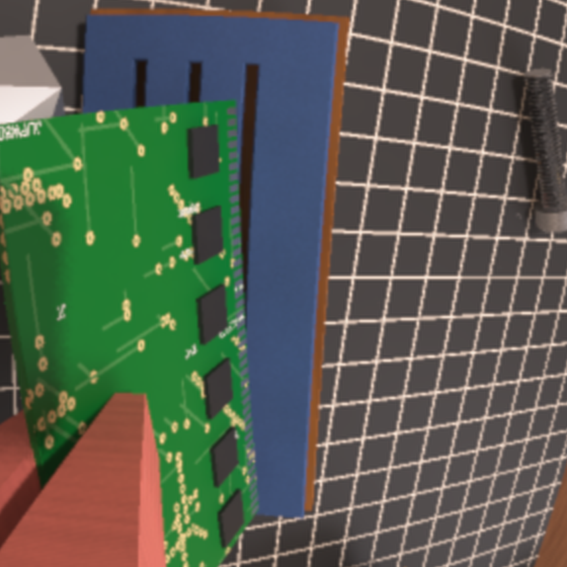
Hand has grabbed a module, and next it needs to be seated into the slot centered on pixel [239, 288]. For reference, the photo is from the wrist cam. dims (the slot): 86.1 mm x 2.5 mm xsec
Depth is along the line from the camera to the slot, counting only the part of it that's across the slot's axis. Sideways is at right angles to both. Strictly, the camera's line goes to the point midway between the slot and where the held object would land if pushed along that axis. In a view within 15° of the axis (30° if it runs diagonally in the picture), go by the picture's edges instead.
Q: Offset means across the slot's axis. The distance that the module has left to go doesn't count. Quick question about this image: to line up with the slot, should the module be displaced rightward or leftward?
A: It should be displaced leftward.
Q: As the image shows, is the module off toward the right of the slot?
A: Yes
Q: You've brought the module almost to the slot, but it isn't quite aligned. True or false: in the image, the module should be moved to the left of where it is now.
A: True
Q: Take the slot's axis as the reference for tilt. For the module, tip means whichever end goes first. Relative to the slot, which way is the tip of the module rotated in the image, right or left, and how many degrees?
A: Right, 12 degrees
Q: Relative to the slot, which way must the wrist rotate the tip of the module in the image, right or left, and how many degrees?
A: Left, 12 degrees
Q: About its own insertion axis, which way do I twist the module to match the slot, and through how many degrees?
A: Clockwise, through 5 degrees.
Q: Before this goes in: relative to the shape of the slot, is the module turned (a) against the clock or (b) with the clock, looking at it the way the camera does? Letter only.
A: a
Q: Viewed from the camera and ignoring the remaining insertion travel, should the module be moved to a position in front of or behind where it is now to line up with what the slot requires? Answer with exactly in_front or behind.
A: in_front
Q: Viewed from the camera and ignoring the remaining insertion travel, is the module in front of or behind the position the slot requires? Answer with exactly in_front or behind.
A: behind
